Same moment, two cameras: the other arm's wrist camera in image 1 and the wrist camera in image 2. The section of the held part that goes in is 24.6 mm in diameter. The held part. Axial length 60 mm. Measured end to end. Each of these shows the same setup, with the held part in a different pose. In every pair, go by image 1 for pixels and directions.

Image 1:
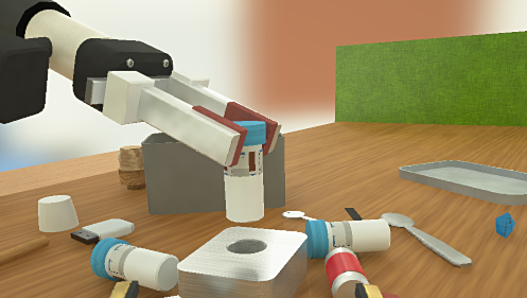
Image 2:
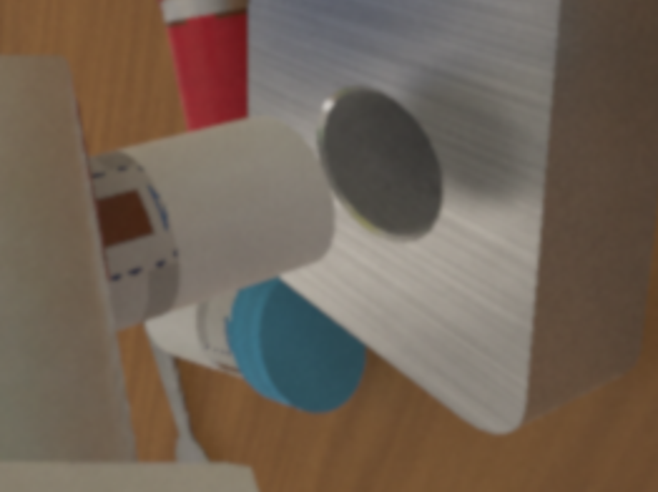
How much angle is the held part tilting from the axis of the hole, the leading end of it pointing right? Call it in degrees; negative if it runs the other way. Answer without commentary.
0
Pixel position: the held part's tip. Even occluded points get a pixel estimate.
(245, 217)
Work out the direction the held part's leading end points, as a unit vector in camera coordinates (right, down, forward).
[0.04, 0.95, 0.30]

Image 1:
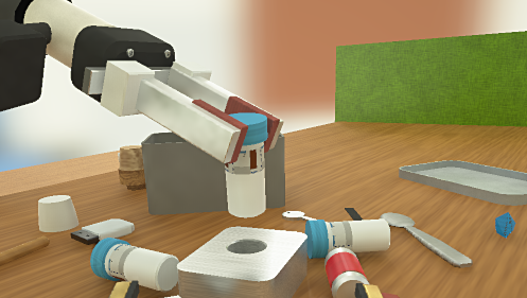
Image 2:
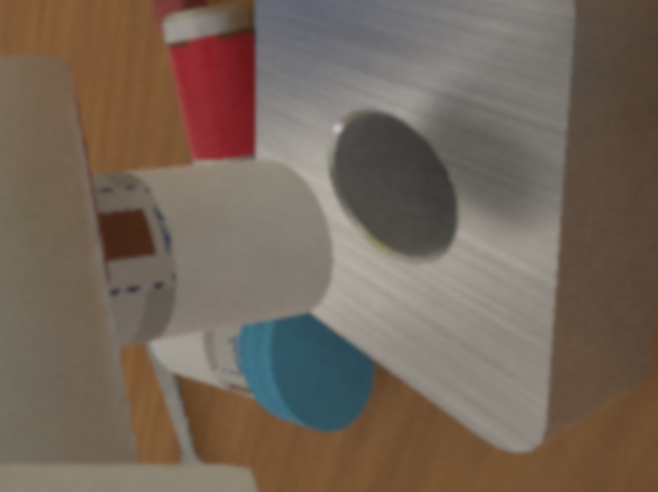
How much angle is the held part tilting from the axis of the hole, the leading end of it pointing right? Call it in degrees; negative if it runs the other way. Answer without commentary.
1
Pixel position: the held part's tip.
(247, 210)
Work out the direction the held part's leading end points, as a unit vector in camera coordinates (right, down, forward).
[0.05, 0.89, 0.45]
